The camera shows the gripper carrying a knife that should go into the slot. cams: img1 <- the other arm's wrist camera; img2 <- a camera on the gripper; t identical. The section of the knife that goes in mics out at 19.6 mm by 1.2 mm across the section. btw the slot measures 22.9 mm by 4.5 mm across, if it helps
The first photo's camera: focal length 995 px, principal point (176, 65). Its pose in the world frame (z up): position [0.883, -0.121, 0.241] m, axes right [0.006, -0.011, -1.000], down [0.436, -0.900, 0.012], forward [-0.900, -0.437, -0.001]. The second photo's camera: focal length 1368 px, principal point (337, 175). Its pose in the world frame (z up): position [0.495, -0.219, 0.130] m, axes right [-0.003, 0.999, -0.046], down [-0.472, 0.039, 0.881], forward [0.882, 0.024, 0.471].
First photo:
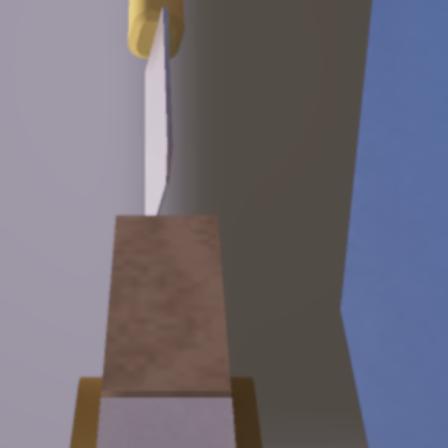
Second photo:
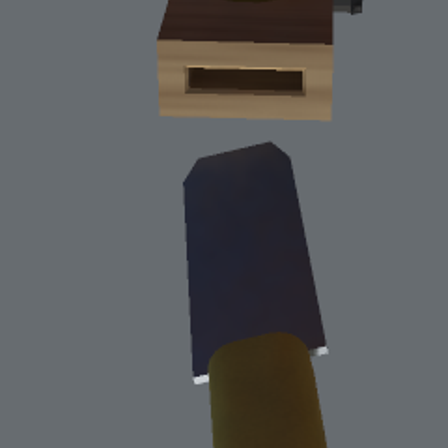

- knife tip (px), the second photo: (234, 151)
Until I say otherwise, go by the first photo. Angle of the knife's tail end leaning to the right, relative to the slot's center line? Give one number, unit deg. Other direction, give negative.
-1.2
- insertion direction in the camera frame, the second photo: [0.00, -0.47, 0.88]
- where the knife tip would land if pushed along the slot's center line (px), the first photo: (158, 301)
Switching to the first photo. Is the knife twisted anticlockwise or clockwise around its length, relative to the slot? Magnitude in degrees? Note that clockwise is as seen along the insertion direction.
anticlockwise, 13.0°
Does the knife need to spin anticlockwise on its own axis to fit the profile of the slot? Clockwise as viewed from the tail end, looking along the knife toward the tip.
no
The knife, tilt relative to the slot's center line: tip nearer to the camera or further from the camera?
further
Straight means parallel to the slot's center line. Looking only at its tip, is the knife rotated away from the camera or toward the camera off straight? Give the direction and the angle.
Away from the camera, 6.9°
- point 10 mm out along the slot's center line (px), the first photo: (166, 264)
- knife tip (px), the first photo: (159, 209)
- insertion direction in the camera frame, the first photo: [0.01, 0.44, -0.90]
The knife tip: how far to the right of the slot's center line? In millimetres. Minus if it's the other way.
-1.4
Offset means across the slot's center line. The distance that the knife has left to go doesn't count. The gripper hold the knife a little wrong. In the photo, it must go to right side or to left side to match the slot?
Right side
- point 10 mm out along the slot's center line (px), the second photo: (242, 102)
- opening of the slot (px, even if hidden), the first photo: (166, 300)
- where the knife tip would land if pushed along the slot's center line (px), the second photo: (243, 87)
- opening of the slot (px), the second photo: (245, 81)
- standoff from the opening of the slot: 28.0 mm
